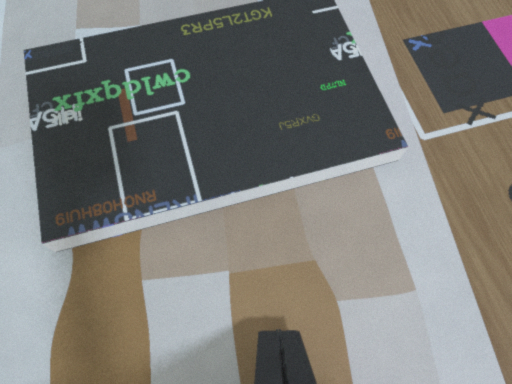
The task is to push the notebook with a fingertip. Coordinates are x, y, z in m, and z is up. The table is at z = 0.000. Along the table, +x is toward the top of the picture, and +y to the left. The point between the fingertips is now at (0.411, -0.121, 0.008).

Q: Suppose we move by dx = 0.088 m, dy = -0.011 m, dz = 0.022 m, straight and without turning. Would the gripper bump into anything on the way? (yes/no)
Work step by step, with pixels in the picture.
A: Path of the gripper's tip: (278, 336) to (305, 93)
Height above the table: 0.008 m to 0.030 m
Nothing is in the way.
Answer: no

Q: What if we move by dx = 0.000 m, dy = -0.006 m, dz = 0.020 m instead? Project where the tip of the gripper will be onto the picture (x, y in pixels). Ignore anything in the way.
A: (300, 331)
